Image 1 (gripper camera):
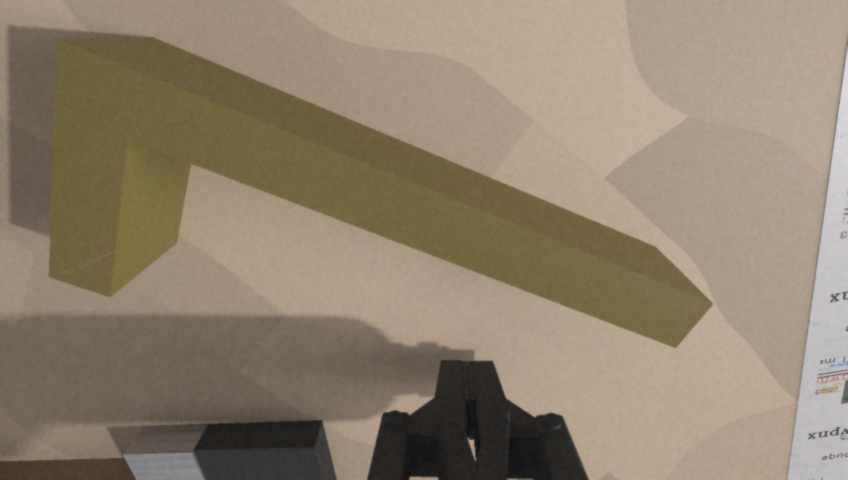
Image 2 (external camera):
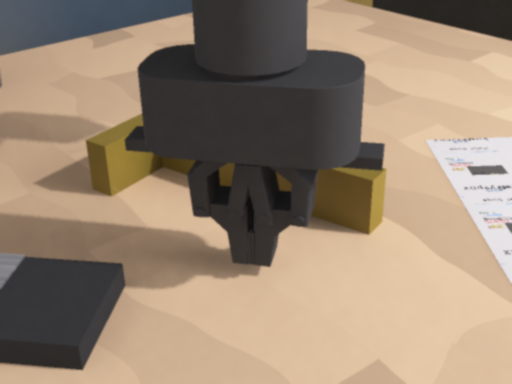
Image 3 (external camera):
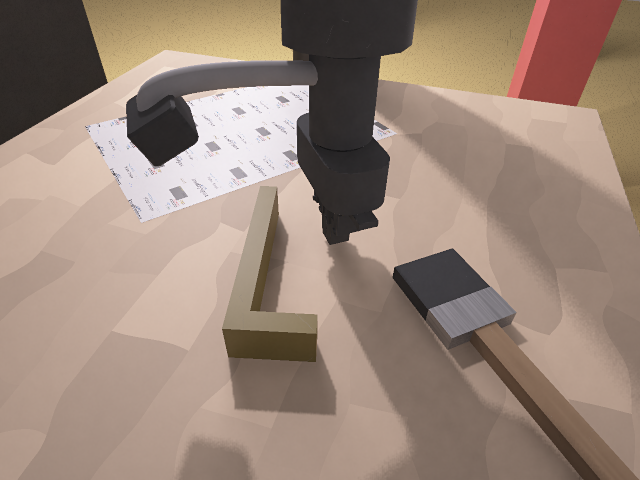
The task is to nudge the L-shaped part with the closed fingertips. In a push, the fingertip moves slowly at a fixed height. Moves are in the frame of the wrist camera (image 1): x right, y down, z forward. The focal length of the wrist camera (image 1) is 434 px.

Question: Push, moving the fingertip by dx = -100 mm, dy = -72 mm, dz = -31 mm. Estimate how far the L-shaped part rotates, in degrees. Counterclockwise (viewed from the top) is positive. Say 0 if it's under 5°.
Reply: -21

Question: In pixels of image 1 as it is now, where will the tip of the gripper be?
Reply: (106, 149)

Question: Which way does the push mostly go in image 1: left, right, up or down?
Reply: left
